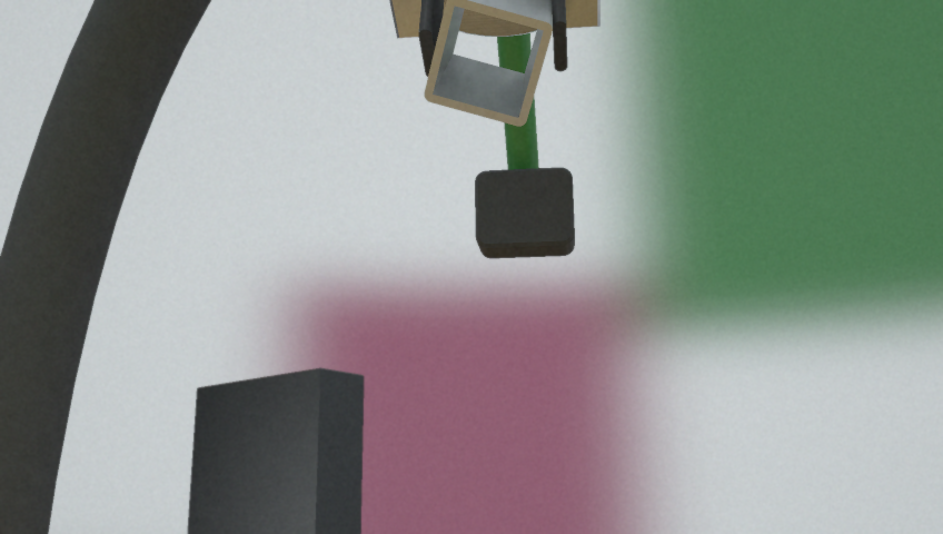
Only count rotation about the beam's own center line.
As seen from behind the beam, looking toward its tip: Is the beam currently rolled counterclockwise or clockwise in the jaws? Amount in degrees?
counterclockwise, 19°
